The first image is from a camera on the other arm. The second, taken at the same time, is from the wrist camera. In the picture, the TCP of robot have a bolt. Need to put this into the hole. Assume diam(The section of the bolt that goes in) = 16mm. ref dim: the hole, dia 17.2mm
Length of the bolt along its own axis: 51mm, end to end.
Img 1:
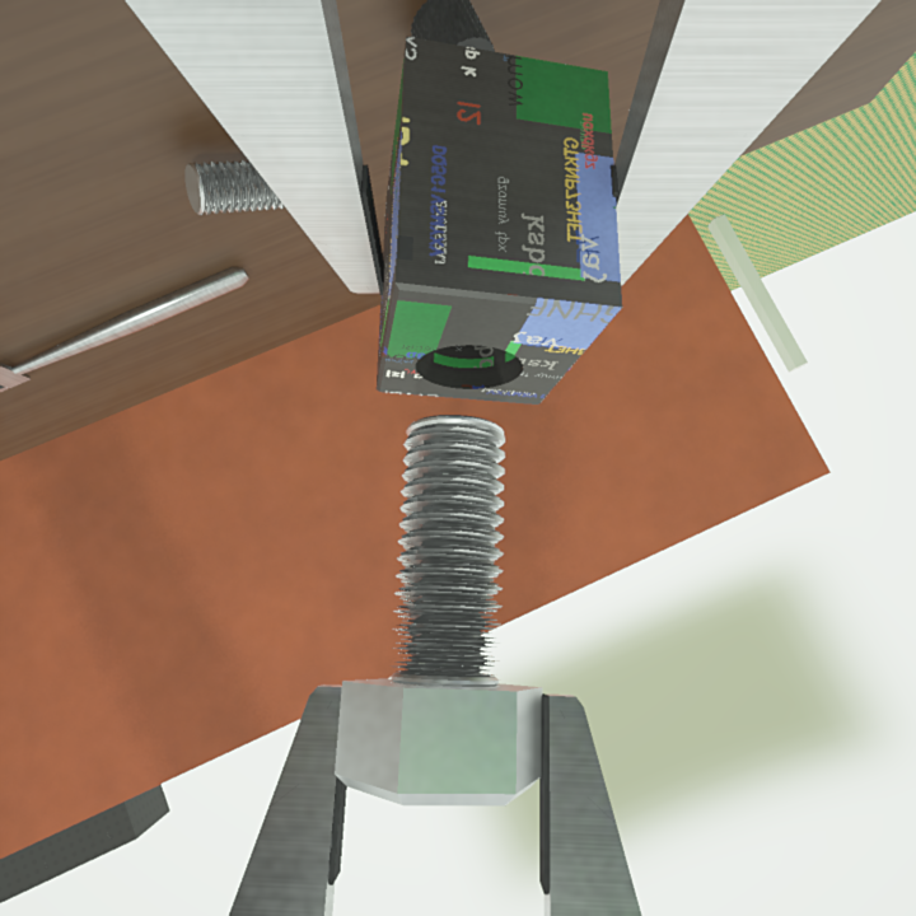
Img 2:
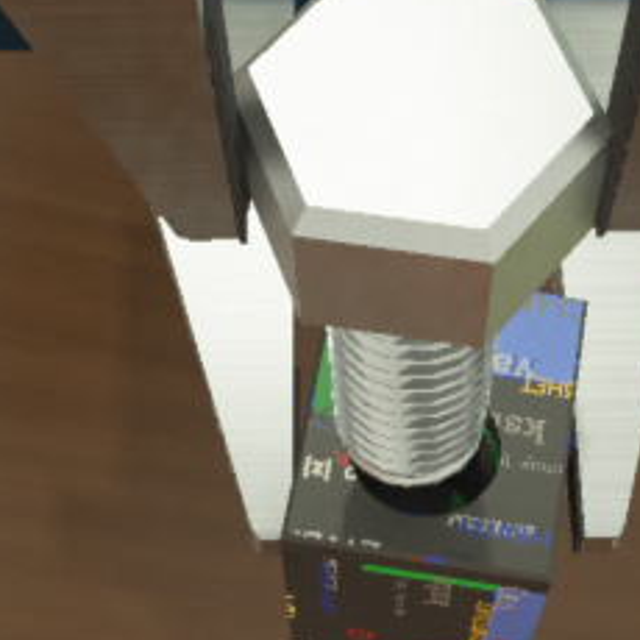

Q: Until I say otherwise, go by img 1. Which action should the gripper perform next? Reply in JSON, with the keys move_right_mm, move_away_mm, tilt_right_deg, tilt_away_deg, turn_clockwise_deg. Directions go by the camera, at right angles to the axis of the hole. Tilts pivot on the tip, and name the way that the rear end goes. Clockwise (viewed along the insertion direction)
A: {"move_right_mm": 2.1, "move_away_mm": -1.9, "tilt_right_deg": 1, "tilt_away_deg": 0, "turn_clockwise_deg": 0}
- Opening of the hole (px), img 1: [469, 368]
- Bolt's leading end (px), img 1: [455, 430]
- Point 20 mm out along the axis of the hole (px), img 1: [468, 491]
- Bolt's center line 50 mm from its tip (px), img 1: [441, 776]
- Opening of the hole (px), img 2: [424, 446]
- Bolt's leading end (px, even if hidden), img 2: [410, 420]
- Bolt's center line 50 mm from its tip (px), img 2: [419, 104]
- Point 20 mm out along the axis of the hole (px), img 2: [434, 356]
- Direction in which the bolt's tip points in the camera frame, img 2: [0.00, 0.36, 0.93]
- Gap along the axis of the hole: 9.7 mm
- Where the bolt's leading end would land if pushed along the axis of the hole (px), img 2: [406, 461]
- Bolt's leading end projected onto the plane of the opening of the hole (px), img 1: [456, 373]

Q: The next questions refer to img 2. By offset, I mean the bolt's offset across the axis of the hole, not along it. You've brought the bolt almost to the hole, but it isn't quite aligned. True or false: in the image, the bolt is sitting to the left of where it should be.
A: True

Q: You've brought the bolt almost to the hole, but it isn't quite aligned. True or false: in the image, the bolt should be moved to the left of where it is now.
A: False
